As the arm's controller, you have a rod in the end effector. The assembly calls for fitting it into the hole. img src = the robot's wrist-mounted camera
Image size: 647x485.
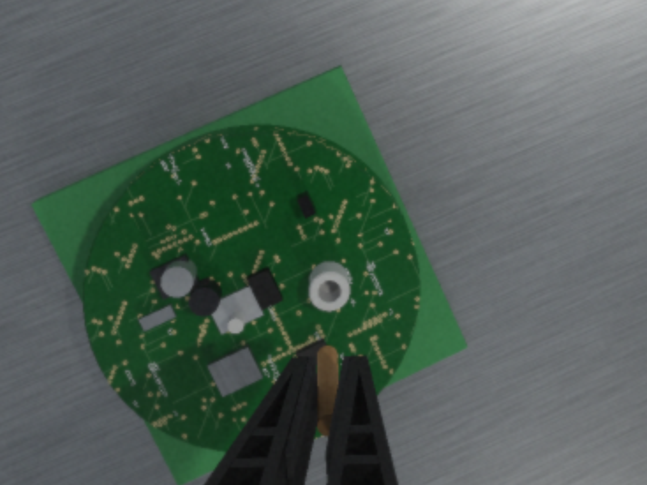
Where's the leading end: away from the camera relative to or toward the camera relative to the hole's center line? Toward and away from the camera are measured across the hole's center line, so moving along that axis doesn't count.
away
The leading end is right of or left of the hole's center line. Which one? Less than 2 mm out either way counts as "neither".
neither
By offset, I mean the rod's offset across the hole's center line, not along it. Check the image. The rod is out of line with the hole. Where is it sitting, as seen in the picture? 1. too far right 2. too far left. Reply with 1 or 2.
2
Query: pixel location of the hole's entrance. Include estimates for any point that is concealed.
[329, 291]
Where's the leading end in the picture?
[327, 355]
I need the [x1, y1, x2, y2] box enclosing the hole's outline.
[318, 280, 340, 302]
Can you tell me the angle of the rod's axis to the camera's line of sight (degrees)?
23 degrees
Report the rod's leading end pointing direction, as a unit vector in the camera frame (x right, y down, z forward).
[-0.15, -0.10, 0.98]
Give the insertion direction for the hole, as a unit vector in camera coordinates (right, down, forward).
[-0.15, -0.10, 0.98]
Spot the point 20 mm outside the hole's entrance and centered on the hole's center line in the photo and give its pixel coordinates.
[330, 324]
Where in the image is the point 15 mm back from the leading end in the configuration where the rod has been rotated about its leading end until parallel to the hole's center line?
[328, 388]
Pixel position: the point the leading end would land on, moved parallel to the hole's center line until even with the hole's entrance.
[325, 307]
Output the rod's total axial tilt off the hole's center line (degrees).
0 degrees
